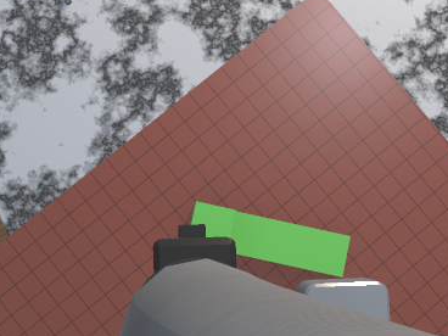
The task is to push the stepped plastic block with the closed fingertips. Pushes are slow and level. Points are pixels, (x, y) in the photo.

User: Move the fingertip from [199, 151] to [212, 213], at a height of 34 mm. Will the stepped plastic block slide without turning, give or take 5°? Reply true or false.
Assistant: false

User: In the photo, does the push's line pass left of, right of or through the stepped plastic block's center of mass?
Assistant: Left of it

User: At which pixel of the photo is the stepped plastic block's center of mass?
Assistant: [244, 234]

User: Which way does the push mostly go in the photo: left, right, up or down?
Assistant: down
